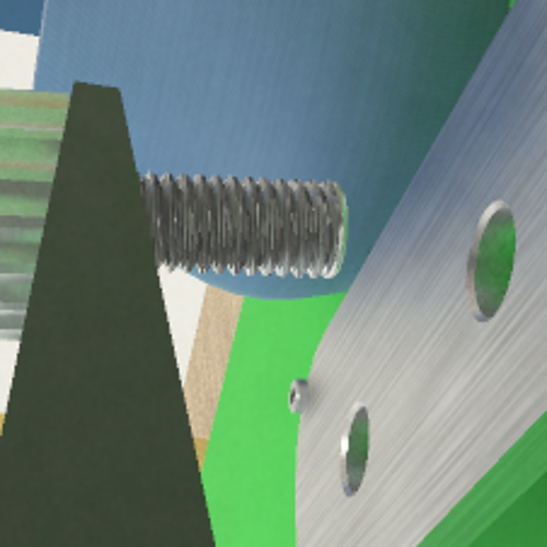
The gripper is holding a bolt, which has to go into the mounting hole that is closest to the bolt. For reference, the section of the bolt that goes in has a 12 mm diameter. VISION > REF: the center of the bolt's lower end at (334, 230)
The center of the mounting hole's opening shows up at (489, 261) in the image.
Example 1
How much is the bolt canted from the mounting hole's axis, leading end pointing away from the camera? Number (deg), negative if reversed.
2
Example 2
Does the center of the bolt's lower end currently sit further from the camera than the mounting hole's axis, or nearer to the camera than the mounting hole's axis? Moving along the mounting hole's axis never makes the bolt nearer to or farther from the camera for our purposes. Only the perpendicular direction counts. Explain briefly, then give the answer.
Leading end at (334, 230), mounting hole at (489, 261)
Gap along the axis ≈ 19.1 mm
Pushed straight in, it lands at (487, 253)
Its miss has a component of 3.9 px further from the camera
Scale that way ≈ 3.06 px/mm
Offset = 3.9 / 3.06 = 1.3 mm
=> further
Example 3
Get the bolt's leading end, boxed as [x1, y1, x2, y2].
[320, 182, 348, 278]
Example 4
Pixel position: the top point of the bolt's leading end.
(336, 182)
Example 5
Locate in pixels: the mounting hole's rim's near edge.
(510, 264)
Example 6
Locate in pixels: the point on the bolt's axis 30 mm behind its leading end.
(83, 218)
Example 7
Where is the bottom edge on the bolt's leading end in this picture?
(331, 278)
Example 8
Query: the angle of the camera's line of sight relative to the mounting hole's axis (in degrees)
69°
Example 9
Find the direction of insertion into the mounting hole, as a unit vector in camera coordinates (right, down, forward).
[0.98, 0.14, 0.12]
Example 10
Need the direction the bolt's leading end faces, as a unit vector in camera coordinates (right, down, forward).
[0.99, 0.04, 0.15]
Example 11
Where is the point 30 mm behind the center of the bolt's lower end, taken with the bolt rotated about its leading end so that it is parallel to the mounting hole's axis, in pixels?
(85, 193)
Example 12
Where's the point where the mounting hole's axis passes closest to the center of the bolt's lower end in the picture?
(335, 238)
